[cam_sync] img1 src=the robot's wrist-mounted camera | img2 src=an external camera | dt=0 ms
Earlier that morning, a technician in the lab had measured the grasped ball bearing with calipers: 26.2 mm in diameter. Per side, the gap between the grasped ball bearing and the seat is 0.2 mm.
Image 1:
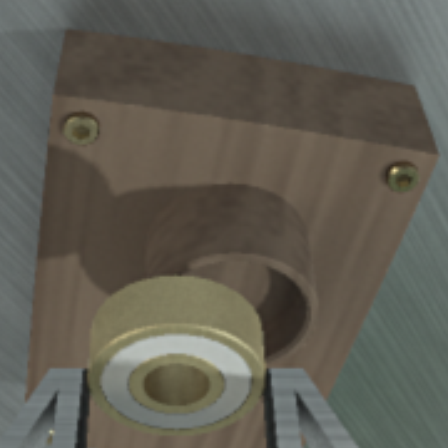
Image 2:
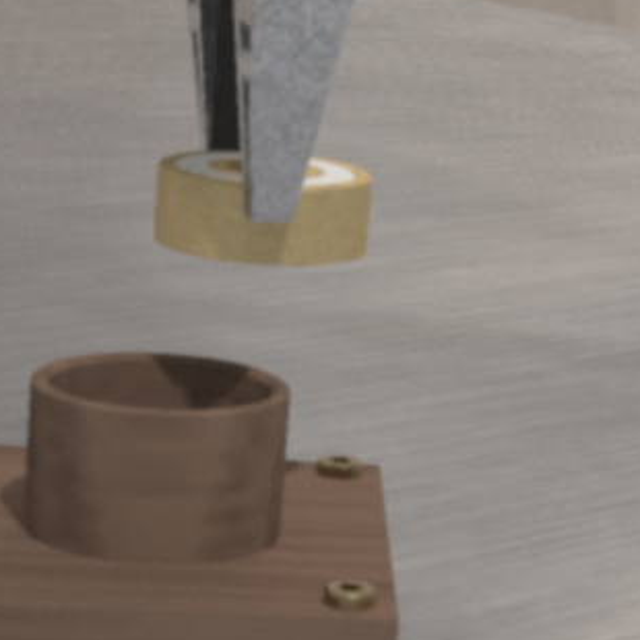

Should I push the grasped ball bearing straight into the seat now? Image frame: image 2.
No. Move the grasped ball bearing 11 mm left and 12 mm closer to the camera. Then push it straight in.
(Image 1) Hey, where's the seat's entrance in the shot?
(231, 318)
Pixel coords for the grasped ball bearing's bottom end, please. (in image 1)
(176, 336)
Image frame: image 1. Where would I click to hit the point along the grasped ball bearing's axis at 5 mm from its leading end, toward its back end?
(176, 361)
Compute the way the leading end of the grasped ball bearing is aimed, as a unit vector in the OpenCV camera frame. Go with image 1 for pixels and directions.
[0.00, -0.75, 0.66]
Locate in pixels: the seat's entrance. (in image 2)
(161, 381)
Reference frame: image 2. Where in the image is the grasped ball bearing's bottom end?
(261, 243)
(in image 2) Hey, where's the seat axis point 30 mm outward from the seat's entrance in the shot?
(176, 136)
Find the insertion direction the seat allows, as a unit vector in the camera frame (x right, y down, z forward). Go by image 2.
[-0.10, 0.98, 0.19]
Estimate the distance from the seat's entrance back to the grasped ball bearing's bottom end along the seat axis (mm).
15
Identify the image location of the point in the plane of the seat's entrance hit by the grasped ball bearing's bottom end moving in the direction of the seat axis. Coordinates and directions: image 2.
(252, 364)
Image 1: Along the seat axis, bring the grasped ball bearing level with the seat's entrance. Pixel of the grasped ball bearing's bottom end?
(176, 266)
